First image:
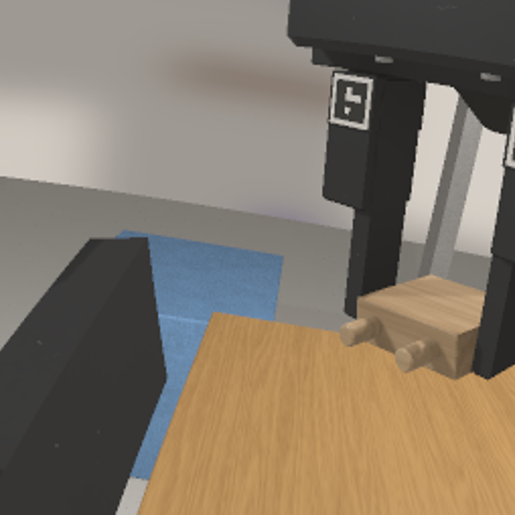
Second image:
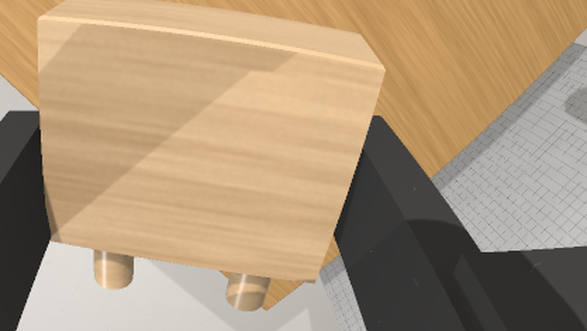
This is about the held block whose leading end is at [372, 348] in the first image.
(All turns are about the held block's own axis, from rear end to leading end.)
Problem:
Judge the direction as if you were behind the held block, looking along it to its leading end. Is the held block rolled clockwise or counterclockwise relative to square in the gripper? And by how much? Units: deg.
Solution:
clockwise, 6 deg

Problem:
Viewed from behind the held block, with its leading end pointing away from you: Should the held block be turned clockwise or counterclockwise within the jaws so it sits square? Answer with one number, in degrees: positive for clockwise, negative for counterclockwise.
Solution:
-6

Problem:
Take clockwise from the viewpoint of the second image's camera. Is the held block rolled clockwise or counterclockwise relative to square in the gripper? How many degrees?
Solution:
clockwise, 6 deg
